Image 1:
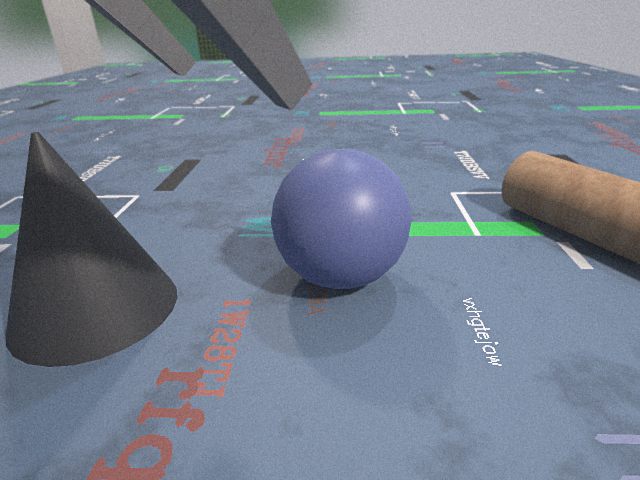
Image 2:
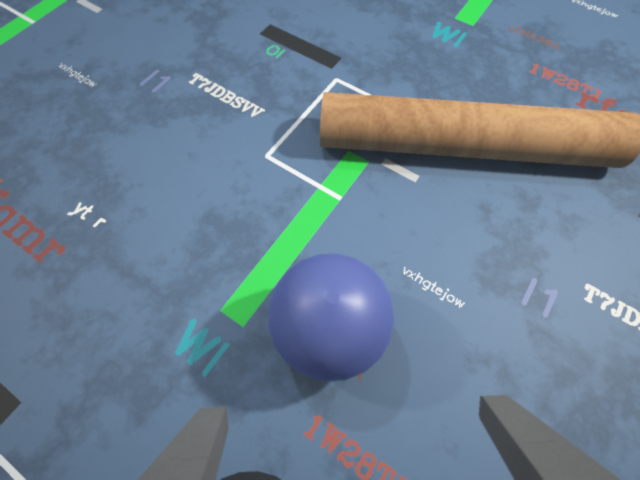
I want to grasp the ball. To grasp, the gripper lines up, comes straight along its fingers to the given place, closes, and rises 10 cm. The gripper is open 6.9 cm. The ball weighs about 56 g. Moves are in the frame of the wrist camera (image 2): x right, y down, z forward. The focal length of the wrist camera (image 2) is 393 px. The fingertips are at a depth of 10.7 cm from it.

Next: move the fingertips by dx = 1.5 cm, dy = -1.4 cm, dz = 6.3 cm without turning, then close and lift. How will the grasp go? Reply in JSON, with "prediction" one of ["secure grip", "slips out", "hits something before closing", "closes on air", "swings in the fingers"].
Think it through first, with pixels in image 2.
Open fingertips: (297, 318) and (455, 312)
Their height above the table: 3.6 cm
Way in: a finger hits the ball at (295, 342).
Answer: {"prediction": "hits something before closing"}
